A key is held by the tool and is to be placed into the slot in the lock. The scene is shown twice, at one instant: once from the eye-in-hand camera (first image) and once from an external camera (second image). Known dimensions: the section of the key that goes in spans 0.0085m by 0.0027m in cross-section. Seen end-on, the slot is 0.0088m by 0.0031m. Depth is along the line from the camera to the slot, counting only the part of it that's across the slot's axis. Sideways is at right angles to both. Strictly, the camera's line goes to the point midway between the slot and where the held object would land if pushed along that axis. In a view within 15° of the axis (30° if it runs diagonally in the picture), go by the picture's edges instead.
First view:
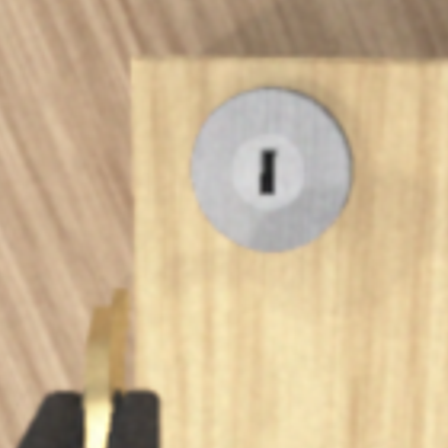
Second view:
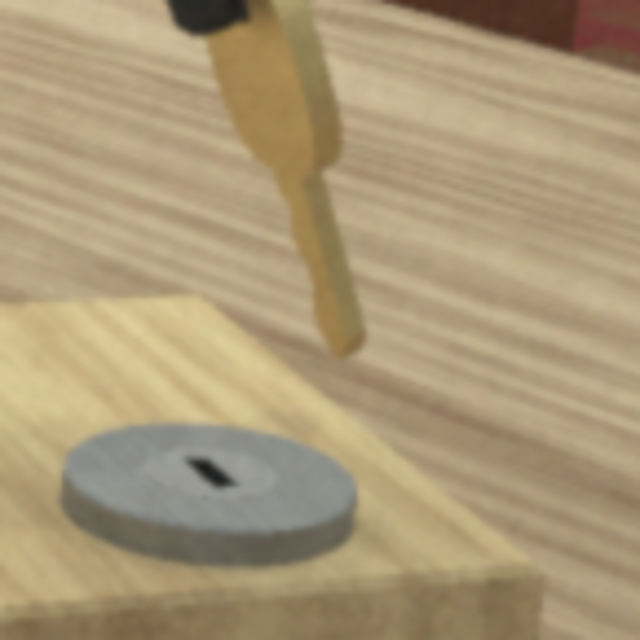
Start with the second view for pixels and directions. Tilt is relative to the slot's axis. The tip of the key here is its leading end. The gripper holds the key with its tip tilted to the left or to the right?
The tip is tilted to the right.
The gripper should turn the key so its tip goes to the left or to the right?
So the tip goes to the left.
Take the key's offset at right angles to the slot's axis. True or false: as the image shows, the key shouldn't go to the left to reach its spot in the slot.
False
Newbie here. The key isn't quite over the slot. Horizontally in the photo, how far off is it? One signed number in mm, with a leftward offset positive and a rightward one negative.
-13.9 mm
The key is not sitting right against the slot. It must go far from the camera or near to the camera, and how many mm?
Near to the camera, by 38.0 mm.
